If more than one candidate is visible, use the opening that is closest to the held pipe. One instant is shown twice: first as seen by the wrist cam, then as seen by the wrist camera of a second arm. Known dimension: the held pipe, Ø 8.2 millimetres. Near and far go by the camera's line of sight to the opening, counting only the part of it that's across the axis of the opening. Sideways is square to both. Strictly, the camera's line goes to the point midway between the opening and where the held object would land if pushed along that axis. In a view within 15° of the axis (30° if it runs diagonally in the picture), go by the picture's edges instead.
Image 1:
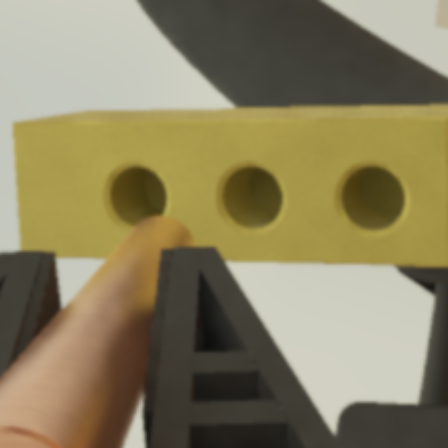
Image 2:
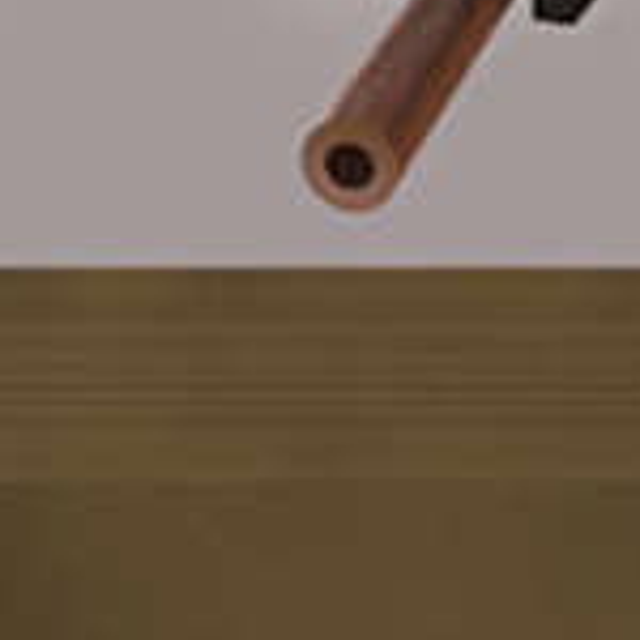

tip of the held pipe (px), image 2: (349, 166)
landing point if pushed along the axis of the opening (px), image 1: (227, 218)
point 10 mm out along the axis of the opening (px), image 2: (396, 292)
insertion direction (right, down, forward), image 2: [0.00, 0.64, -0.77]
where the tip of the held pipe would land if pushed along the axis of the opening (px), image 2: (350, 336)

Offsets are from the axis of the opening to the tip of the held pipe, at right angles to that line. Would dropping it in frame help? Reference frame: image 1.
No

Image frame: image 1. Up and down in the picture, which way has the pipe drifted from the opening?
Down
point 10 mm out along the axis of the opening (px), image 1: (226, 209)
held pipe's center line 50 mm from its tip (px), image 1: (107, 338)
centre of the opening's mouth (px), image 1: (250, 198)
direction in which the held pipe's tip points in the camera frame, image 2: [-0.30, 0.58, -0.76]
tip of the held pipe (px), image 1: (160, 250)
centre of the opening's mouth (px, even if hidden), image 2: (399, 369)
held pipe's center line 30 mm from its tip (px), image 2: (447, 21)

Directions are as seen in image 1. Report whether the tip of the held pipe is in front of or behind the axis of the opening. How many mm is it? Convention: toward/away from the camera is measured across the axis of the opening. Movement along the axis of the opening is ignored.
behind, 4 mm

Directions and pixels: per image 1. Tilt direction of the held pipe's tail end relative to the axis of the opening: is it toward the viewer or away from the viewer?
toward

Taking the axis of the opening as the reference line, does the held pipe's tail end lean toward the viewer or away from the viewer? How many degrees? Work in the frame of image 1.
toward, 17°

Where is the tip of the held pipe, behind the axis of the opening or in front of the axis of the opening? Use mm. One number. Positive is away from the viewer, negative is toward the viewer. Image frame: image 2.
-3

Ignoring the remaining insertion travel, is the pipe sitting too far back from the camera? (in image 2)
No.
